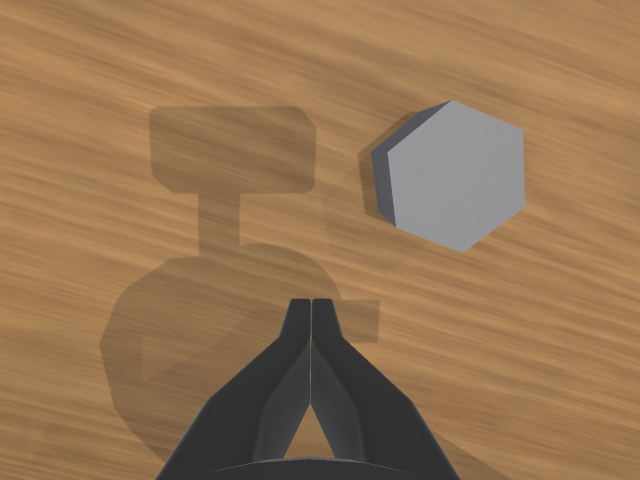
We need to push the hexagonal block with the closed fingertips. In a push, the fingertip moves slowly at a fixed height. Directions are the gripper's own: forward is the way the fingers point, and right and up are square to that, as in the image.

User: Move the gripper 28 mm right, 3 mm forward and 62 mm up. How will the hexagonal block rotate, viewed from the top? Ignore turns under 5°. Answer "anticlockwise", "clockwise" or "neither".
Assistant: clockwise
